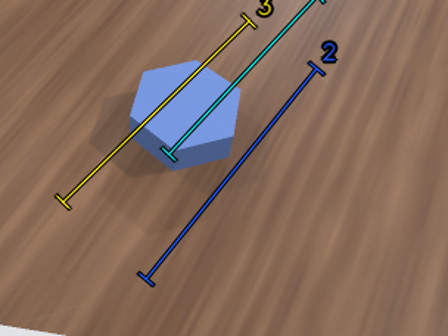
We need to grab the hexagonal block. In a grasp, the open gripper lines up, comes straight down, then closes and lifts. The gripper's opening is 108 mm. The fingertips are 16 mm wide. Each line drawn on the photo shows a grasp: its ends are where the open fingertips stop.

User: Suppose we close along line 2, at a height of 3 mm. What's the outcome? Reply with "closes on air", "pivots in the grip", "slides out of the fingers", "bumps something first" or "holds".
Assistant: slides out of the fingers
